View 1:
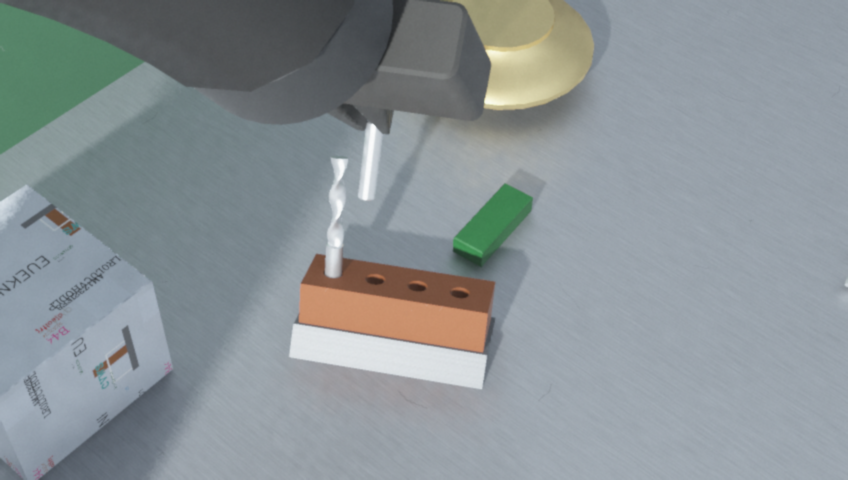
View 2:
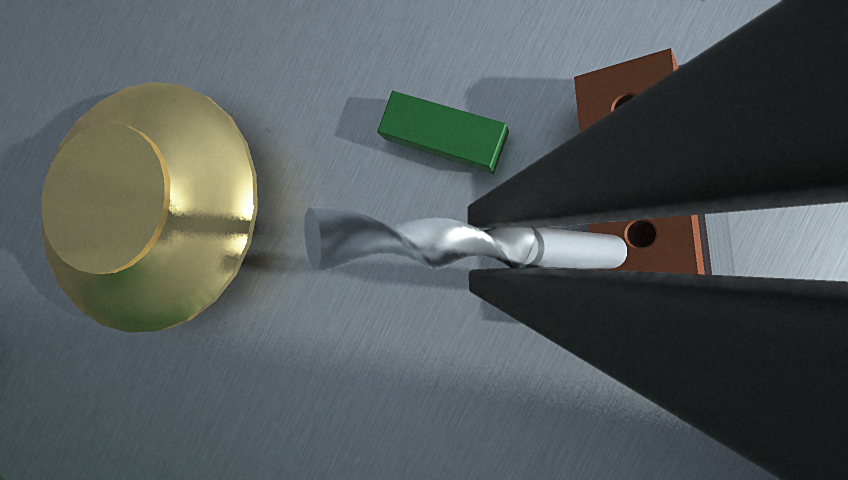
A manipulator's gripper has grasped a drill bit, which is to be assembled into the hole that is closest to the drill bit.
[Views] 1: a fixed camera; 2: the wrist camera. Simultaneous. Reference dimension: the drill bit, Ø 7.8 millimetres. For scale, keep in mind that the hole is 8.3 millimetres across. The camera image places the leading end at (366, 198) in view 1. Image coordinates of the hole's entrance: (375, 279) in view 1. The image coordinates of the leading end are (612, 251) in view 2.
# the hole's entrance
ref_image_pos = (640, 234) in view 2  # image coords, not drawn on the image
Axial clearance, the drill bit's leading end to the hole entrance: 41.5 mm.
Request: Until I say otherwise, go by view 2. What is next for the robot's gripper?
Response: Tilt the drill bit's rear end 12° right, pivoting on its leading end. Move the drill bit 1.2 mm left and 6.4 mm up in the image. Then slide it straight in.
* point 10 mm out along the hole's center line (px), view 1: (376, 260)
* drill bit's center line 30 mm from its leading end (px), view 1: (374, 133)
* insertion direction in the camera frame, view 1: [-0.08, 0.87, 0.48]
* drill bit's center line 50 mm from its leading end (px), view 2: (472, 245)
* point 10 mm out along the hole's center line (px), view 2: (633, 232)
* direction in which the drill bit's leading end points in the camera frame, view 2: [0.72, 0.04, 0.69]
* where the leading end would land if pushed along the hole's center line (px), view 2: (645, 255)
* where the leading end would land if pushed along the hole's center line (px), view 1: (361, 278)
